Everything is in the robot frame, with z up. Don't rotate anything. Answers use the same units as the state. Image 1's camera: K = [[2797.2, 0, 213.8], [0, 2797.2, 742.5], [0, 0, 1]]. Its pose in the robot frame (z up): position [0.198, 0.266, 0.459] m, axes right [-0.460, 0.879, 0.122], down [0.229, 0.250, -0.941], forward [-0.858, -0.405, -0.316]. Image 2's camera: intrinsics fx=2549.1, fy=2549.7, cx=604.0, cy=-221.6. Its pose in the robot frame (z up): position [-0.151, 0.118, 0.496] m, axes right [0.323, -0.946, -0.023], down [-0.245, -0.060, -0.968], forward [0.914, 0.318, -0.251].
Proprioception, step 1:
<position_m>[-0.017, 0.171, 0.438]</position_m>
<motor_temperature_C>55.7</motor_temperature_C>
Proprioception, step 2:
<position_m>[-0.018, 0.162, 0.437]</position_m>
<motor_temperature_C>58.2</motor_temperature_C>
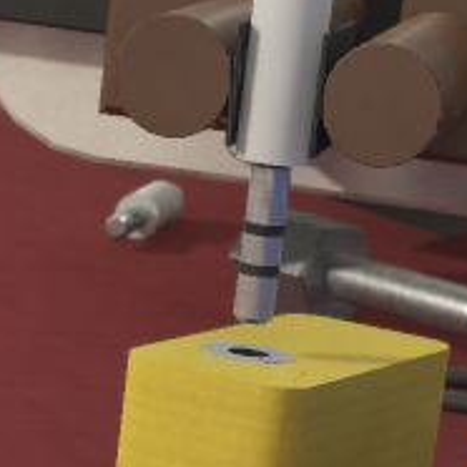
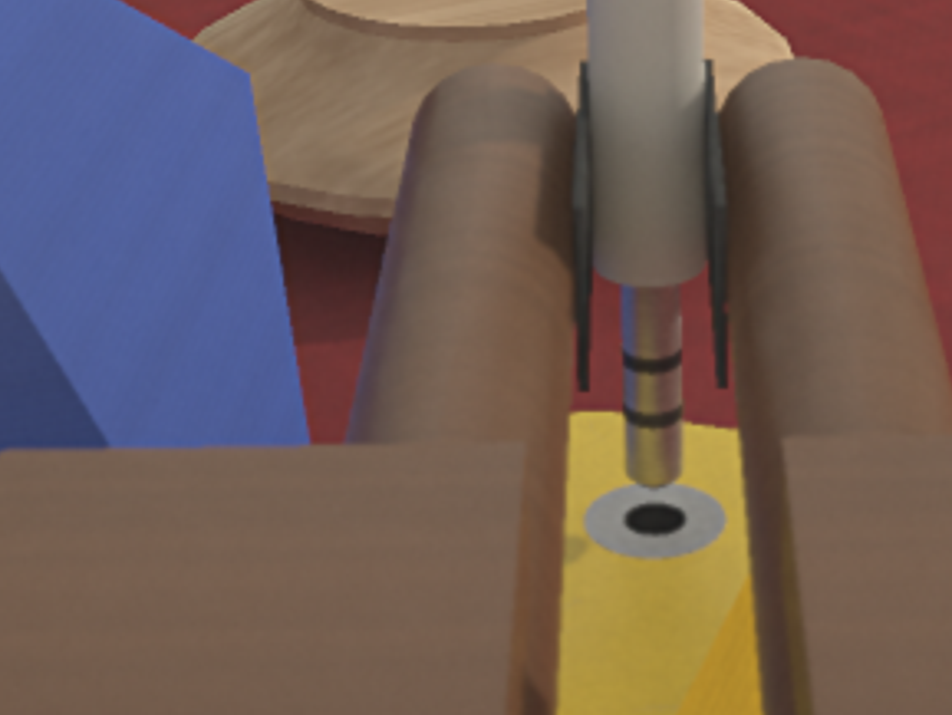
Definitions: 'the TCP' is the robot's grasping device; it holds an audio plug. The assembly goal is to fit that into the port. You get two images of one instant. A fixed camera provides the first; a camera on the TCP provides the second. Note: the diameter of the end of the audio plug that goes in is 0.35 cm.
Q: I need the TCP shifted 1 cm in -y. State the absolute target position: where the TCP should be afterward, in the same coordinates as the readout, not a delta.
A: [-0.018, 0.152, 0.437]
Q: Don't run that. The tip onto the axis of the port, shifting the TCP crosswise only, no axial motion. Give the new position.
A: [-0.018, 0.162, 0.437]
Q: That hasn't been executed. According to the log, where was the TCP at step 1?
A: [-0.017, 0.171, 0.438]
